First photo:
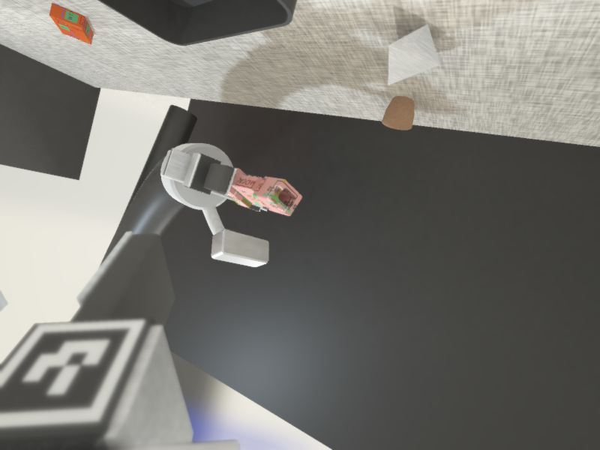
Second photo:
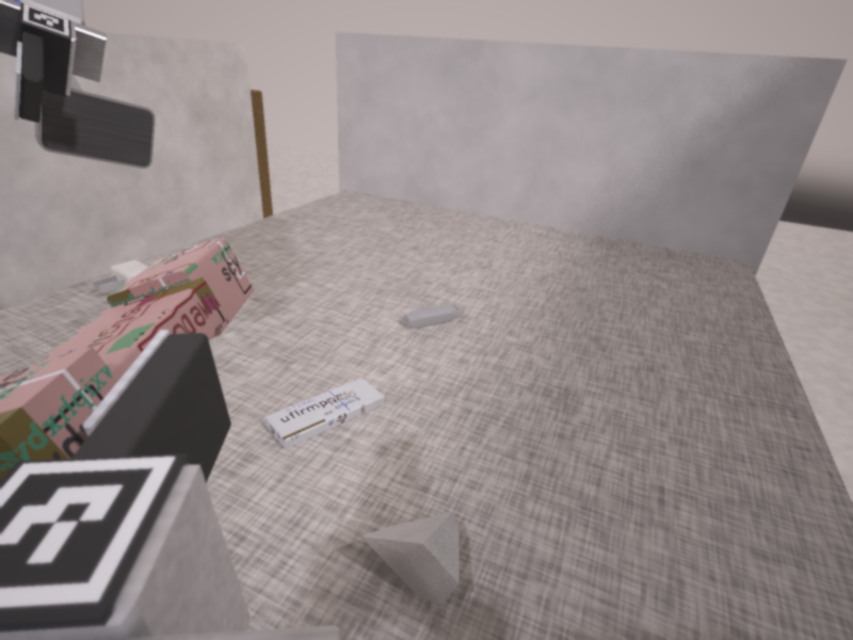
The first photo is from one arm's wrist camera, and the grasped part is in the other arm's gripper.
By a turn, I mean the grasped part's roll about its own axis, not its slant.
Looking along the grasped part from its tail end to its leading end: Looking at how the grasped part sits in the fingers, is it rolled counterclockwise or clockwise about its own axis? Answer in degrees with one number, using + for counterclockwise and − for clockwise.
18
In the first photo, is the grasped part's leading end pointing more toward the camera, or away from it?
Toward
